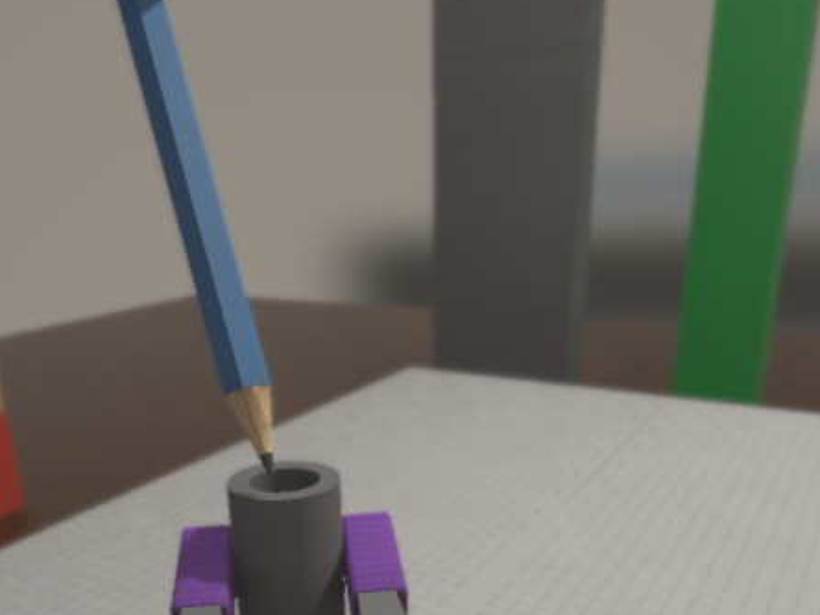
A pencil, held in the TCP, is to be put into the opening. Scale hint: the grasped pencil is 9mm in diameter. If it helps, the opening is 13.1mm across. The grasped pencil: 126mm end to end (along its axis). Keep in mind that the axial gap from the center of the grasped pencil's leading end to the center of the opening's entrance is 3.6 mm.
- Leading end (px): (271, 475)
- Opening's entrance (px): (283, 479)
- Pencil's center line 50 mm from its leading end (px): (196, 205)
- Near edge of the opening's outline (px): (284, 491)
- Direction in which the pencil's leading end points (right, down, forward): [0.27, 0.96, -0.09]
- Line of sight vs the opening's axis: 70.1 degrees
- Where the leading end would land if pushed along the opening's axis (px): (272, 494)
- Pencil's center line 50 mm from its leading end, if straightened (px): (248, 164)
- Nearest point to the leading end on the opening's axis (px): (282, 460)

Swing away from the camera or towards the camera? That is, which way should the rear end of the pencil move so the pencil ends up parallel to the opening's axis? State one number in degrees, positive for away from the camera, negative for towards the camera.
-25.3

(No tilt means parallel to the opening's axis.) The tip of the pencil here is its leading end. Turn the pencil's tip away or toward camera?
away

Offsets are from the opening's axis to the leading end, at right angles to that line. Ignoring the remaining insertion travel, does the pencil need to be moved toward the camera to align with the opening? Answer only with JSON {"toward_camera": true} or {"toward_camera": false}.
{"toward_camera": false}

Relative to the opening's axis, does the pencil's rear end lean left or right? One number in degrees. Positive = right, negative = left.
-11.3

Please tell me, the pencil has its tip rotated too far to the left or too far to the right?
Too far to the right.

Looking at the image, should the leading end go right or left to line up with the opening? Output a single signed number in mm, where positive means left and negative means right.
-2

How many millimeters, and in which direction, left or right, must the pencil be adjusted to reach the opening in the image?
2 mm, right
